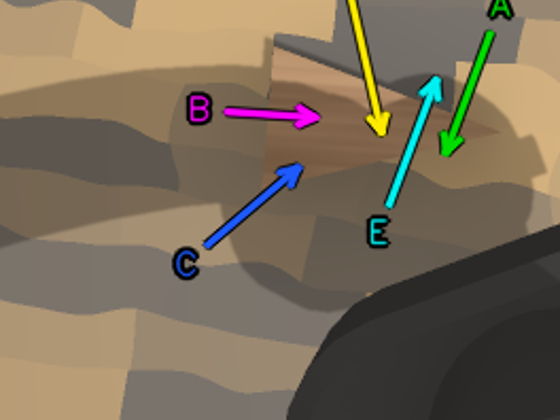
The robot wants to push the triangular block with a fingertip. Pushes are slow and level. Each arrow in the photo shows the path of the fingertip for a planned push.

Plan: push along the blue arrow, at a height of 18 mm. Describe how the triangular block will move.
It slides along with almost no turn.
